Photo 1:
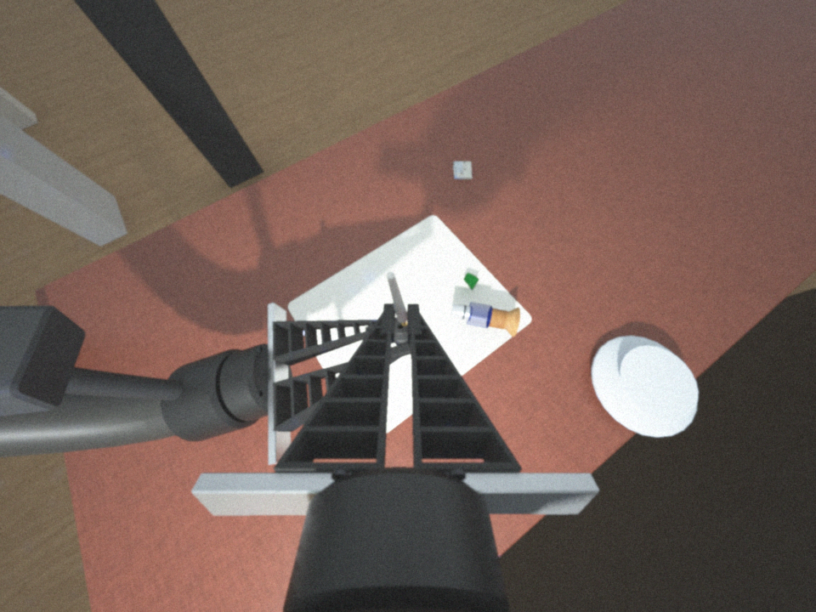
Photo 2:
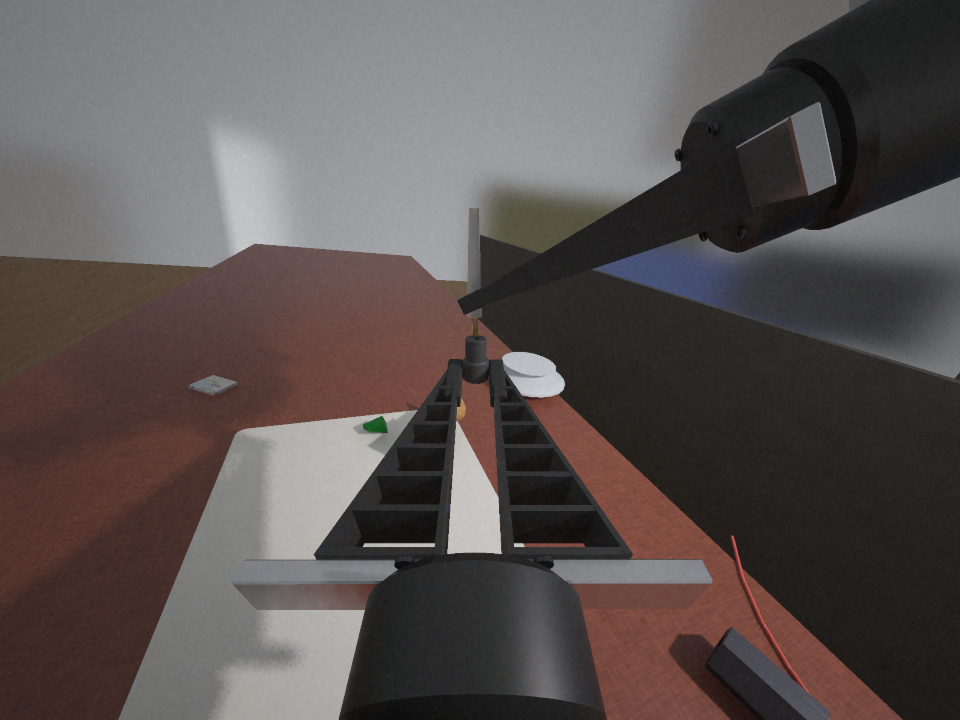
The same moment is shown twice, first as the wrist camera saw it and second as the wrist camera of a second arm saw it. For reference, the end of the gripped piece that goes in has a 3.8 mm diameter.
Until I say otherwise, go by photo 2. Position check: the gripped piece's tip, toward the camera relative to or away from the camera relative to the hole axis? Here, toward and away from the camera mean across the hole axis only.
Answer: away

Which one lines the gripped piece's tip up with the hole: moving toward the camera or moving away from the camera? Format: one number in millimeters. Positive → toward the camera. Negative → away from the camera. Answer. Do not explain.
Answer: 3.3

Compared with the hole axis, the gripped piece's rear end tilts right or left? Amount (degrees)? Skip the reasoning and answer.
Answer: 0°

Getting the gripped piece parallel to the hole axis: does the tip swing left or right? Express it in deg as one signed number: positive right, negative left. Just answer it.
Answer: 0

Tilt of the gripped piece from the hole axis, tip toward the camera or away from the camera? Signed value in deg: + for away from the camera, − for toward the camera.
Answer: 4

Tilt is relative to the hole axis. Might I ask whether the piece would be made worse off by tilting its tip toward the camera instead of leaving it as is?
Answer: No

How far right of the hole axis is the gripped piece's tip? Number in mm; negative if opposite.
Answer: -0.8
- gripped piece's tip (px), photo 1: [404, 323]
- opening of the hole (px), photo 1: [400, 326]
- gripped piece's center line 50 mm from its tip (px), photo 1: [393, 287]
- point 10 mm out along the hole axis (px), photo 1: [399, 320]
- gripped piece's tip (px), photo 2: [474, 334]
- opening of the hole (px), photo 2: [475, 338]
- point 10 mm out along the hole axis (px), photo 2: [476, 320]
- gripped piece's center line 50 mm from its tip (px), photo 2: [474, 235]
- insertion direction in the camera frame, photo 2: [-0.01, 0.92, 0.40]
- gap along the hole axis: 1.0 mm
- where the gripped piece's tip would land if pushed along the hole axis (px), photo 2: [474, 336]
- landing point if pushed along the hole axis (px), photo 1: [404, 324]
